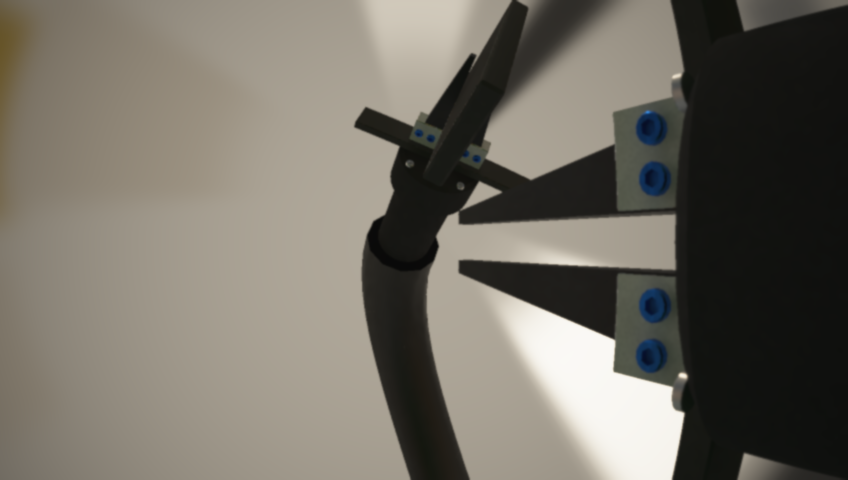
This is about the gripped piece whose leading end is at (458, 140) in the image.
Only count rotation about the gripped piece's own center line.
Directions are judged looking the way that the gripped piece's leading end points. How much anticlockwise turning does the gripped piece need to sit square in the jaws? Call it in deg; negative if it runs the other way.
-5

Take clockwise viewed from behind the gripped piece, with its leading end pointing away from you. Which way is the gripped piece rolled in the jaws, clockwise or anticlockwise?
Anticlockwise

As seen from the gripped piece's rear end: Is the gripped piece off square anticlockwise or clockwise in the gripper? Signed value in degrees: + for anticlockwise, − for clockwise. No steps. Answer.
+5
